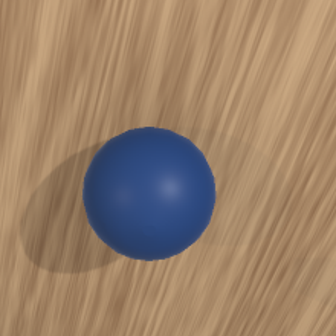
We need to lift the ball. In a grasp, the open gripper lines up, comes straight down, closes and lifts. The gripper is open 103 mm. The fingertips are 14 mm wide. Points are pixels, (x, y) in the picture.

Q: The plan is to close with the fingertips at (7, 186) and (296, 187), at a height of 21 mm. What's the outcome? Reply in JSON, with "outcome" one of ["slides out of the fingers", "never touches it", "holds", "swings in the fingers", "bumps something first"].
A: {"outcome": "holds"}
